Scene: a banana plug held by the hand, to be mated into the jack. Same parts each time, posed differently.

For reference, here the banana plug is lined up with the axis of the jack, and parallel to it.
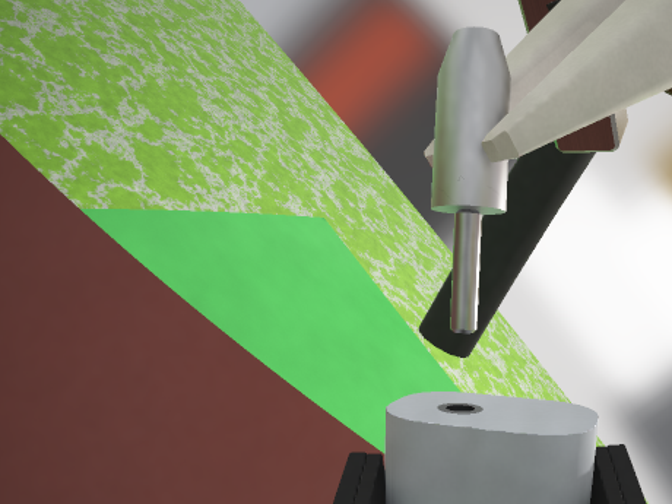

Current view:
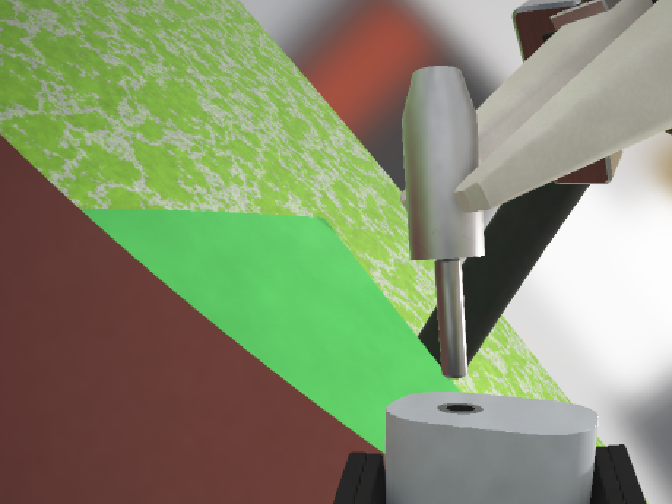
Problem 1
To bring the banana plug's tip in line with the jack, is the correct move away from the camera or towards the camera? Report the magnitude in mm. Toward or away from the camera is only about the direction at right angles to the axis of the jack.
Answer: Towards, 1 mm
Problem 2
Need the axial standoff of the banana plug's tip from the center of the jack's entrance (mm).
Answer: 5 mm

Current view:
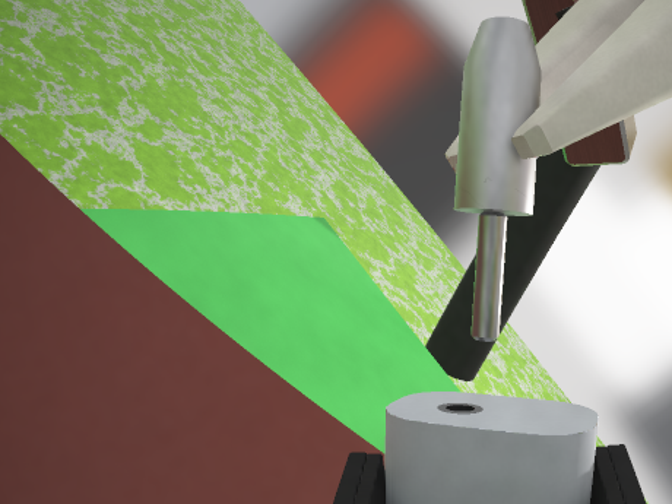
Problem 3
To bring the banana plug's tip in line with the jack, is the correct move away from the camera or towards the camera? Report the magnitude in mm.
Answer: Away, 3 mm
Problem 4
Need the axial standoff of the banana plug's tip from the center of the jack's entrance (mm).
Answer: 11 mm

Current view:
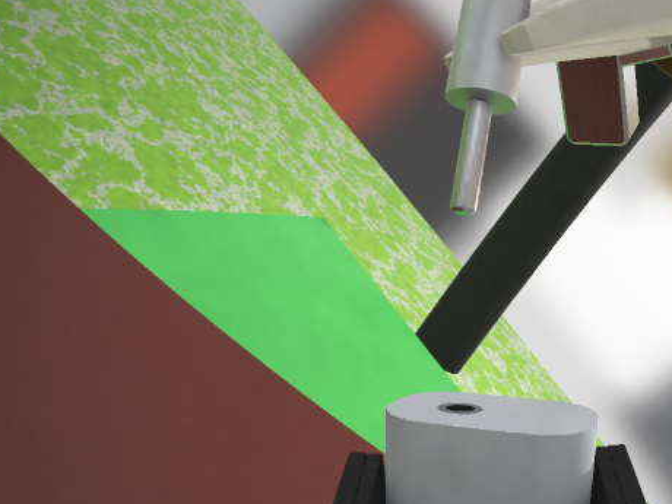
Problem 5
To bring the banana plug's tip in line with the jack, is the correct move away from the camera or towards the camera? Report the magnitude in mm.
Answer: Towards, 1 mm
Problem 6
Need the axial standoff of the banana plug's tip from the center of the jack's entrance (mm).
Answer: 29 mm

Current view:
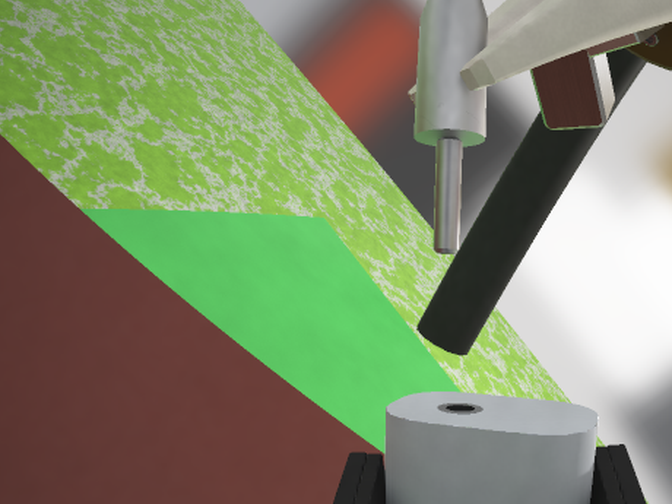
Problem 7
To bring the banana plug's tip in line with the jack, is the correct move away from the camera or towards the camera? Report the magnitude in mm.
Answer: Towards, 3 mm
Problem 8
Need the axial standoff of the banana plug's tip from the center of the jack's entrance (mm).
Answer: 23 mm

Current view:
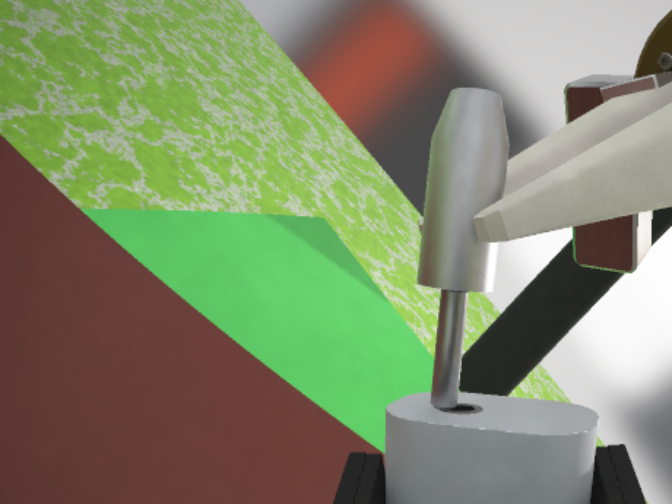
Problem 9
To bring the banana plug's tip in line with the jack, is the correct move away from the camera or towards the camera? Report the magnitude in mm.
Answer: Away, 1 mm
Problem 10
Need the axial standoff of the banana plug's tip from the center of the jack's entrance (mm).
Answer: 0 mm

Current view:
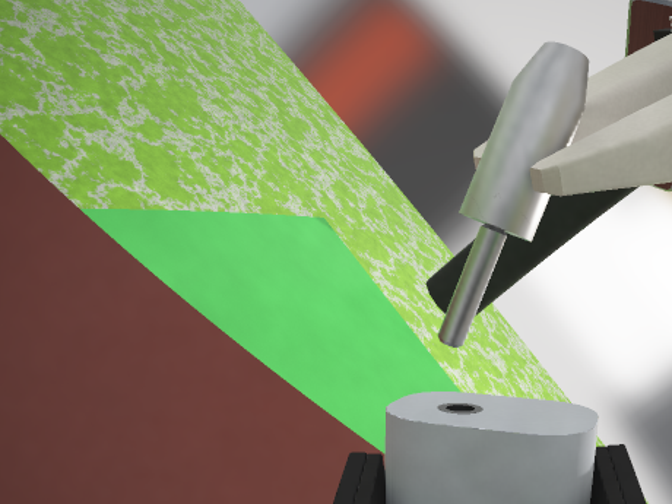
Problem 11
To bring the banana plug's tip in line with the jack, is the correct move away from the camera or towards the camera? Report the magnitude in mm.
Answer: Away, 2 mm
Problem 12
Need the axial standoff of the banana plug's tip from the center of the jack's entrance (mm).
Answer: 10 mm

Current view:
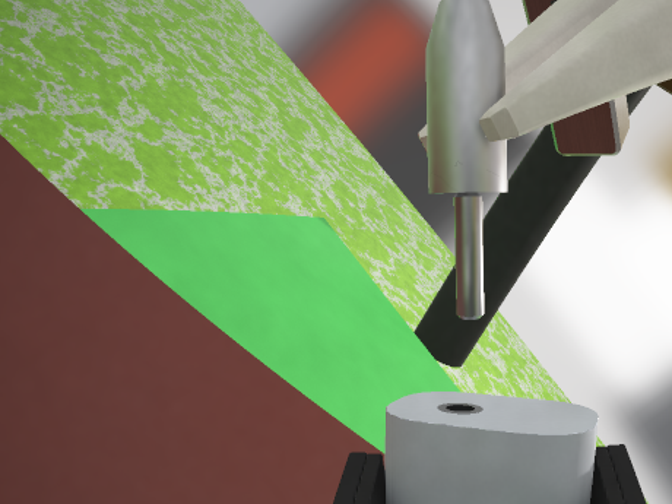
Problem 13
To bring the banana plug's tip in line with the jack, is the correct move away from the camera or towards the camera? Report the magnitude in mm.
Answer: Away, 1 mm
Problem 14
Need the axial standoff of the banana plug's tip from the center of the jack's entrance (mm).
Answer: 14 mm
